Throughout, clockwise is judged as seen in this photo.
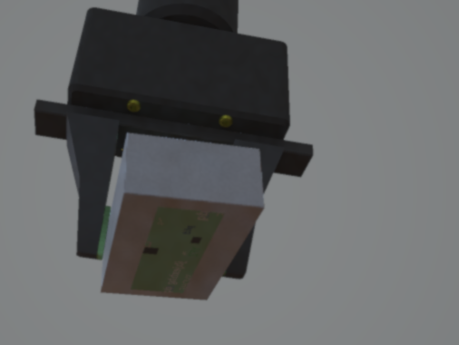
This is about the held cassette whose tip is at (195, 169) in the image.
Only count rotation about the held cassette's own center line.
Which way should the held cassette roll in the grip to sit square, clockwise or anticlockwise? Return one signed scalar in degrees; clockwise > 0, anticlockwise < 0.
4.8
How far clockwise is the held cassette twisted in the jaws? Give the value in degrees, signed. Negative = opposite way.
-4.8
